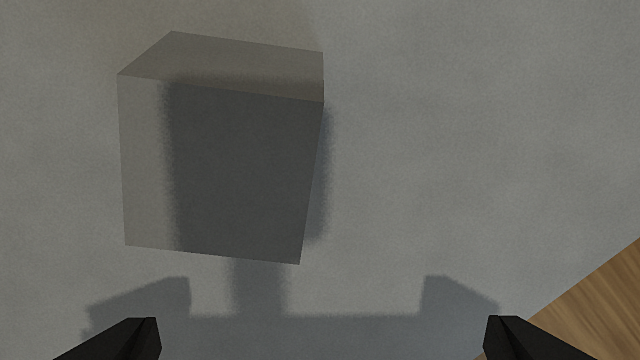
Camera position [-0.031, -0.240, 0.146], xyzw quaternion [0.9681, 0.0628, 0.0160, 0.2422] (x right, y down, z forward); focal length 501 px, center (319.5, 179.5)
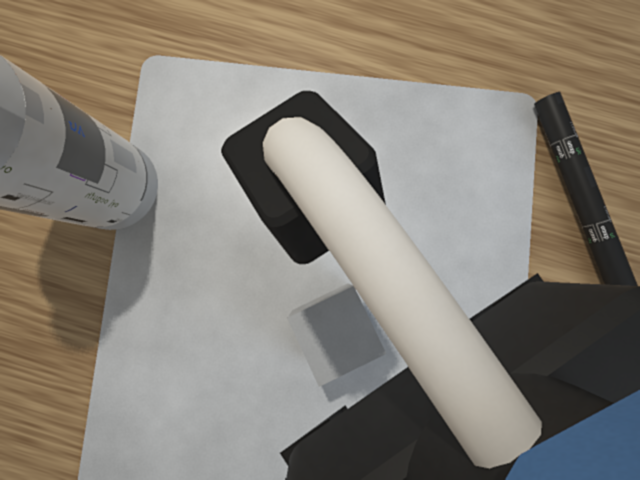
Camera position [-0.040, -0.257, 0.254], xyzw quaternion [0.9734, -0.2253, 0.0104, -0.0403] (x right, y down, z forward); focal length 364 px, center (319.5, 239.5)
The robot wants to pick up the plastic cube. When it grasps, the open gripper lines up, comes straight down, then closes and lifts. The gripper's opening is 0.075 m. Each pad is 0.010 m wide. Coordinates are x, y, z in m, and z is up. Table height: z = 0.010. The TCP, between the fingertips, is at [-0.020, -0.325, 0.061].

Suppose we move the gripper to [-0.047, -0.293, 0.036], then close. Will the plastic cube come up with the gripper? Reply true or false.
true
